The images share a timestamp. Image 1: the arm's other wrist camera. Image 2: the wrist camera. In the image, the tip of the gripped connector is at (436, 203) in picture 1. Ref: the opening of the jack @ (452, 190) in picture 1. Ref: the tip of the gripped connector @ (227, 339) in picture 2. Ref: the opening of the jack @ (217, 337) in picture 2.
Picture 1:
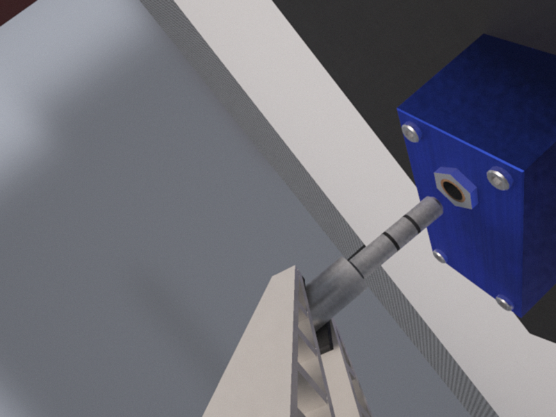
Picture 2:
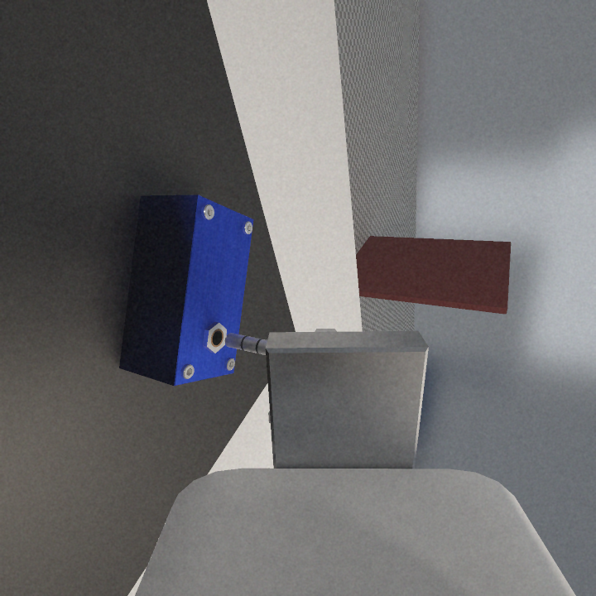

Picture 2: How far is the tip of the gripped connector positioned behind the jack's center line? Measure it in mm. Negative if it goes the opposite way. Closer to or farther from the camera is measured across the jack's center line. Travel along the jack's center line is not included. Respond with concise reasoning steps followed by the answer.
Picture 2: tip at (227, 339), jack at (217, 337)
Picture 1: tip at (436, 203), jack at (452, 190)
Let g be the gap along the axis, d the offset away from picture 2's camera, and s the offset downward in picture 2
s ≈ -0.4 mm
In picture 2 it looks 4.7 mm out along the axis: 0.78 g + 0.63 d = 4.7
In picture 1 it looks -0.4 mm across the axis (down is positive): -0.94 d - 0.33 s = -0.4
Solving: g = 5.6 mm, d = 0.6 mm
Answer: 0.6
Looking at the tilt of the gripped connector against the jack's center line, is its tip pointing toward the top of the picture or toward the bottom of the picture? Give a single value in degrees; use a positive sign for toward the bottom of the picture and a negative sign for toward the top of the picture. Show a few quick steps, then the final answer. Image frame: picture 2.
Tip at (227, 339)
10 mm back along its center line: (246, 343)
If it were straight, that would be at (246, 343)
The difference has a component of 0.2 px toward the top of the picture
At about 2.32 px/mm, that's 0.2 / 2.32 = 0.1 mm
Its tail end leans asin(0.1 / 10) = 1° that way, so its tip points toward the bottom of the picture
Answer: 1
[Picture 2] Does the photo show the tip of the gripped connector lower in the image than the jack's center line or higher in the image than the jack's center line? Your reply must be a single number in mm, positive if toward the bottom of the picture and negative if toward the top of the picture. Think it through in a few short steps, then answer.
Tip at (227, 339), jack at (217, 337)
Gap along the axis ≈ 5.6 mm
Pushed straight in, it lands at (218, 337)
Its miss has a component of 0.8 px toward the top of the picture
Scale that way ≈ 2.23 px/mm
Offset = 0.8 / 2.23 = 0.4 mm
Answer: -0.4
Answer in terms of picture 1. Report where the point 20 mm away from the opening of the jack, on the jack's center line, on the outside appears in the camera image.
(400, 238)
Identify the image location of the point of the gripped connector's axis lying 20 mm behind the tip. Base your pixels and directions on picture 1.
(382, 248)
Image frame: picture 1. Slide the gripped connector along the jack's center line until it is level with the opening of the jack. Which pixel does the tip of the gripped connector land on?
(451, 190)
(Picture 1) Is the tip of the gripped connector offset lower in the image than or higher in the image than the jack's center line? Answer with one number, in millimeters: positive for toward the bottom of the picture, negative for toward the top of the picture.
-0.4
